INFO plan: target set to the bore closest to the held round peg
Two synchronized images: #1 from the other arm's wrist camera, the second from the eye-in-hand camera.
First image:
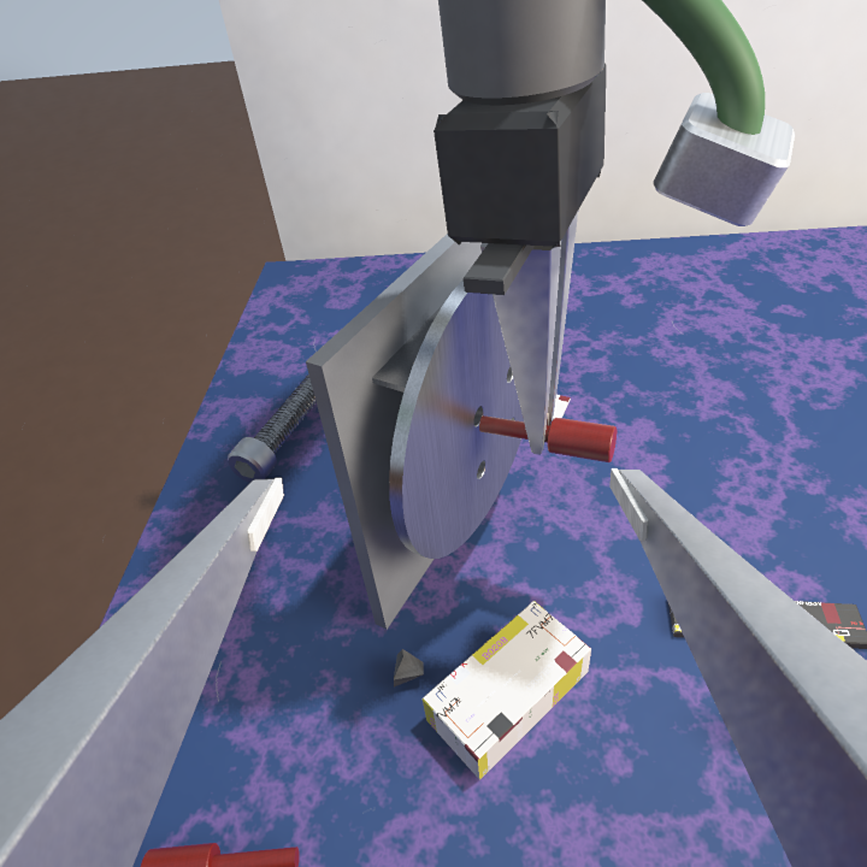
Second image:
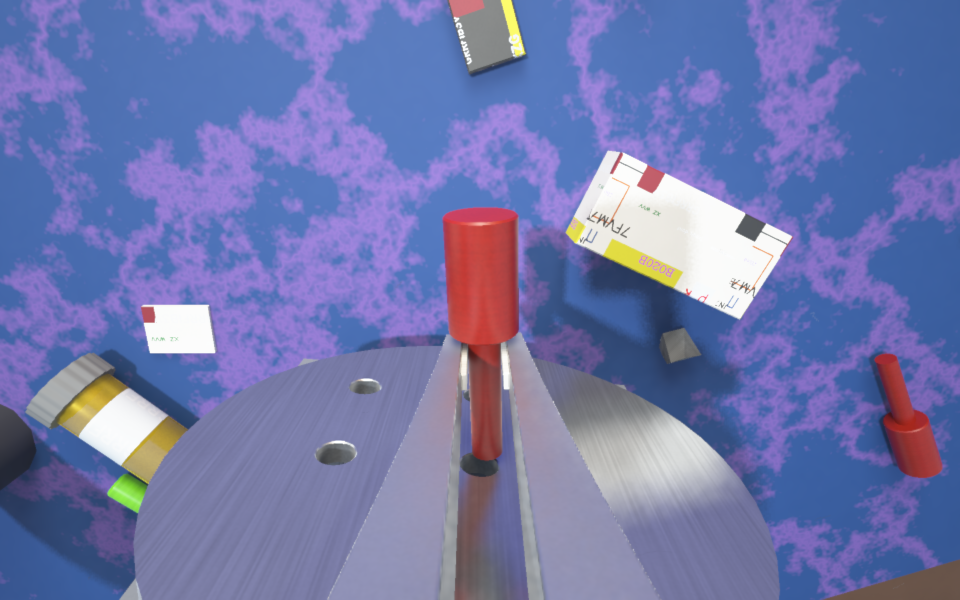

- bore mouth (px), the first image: [478, 416]
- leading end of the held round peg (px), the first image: [482, 423]
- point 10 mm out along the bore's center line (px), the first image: [496, 421]
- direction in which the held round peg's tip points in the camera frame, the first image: [-0.91, -0.15, 0.38]
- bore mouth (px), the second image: [479, 464]
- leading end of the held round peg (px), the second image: [487, 450]
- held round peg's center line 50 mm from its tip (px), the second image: [482, 283]
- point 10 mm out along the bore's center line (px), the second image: [482, 432]
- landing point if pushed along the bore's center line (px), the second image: [486, 458]
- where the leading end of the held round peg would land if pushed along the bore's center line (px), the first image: [477, 422]
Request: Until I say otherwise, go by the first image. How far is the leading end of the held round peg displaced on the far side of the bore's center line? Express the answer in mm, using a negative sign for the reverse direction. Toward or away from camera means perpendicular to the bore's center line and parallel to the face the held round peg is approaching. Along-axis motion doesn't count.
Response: 0.5
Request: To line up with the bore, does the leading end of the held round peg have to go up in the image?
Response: yes
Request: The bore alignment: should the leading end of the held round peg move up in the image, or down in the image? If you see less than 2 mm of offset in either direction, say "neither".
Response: up
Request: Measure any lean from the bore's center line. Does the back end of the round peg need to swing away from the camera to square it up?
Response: No
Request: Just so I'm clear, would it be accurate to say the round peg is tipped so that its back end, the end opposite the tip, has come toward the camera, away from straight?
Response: No
